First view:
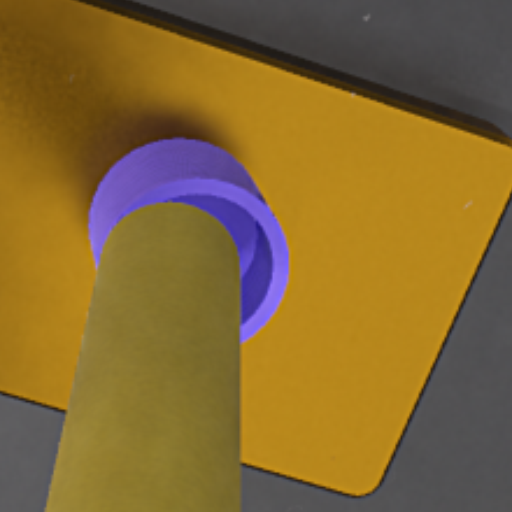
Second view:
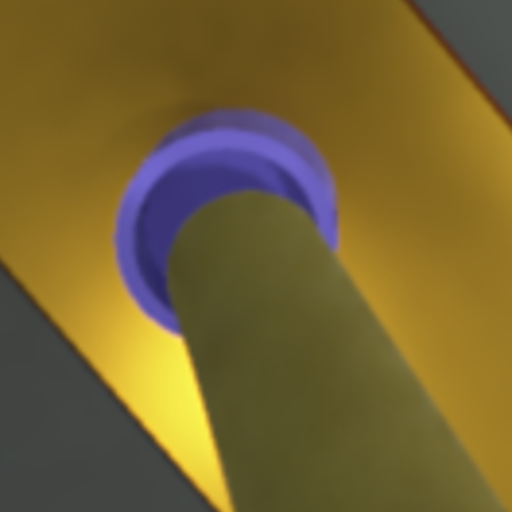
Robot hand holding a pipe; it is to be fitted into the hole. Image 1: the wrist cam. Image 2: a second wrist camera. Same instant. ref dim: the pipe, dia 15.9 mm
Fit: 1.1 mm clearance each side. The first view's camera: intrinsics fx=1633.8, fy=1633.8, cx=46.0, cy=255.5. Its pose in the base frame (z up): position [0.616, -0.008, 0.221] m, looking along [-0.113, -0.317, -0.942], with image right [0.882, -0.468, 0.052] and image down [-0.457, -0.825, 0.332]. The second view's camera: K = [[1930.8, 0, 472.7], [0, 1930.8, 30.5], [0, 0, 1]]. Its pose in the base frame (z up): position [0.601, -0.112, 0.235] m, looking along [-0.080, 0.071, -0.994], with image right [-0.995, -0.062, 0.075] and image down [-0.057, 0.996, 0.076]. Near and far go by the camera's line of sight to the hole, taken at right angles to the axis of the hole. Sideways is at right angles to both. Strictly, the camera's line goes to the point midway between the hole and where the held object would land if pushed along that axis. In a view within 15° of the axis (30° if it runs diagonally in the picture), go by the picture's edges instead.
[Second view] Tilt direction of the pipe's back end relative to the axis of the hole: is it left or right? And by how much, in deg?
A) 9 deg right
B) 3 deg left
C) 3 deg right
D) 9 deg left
A
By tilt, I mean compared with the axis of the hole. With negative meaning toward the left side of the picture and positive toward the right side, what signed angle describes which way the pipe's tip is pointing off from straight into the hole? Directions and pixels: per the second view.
-9°
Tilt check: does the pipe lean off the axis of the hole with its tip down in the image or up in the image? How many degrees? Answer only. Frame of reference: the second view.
Up, 3 deg
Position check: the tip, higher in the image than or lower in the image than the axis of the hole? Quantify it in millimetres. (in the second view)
Lower, 2.6 mm
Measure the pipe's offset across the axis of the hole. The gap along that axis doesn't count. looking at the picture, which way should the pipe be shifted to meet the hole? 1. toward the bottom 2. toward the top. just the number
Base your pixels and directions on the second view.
2
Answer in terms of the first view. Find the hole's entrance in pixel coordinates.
[194, 269]
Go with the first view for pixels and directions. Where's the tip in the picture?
[169, 268]
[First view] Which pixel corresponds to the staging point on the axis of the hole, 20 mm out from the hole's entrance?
[221, 335]
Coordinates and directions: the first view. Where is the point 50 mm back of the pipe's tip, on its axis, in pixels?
[146, 486]
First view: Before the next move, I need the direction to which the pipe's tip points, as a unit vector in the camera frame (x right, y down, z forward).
[0.11, -0.36, 0.93]
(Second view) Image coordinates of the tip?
[248, 270]
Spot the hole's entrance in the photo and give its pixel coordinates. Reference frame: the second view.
[226, 239]
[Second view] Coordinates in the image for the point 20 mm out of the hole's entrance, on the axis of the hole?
[214, 281]
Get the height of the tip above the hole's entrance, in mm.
2.4 mm
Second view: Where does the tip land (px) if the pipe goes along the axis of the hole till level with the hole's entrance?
[249, 265]
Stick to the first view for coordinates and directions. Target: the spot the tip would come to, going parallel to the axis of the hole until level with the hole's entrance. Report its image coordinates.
[166, 260]
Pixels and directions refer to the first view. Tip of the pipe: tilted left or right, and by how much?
Right by 9°
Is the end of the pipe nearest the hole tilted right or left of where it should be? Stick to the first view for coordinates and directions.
right
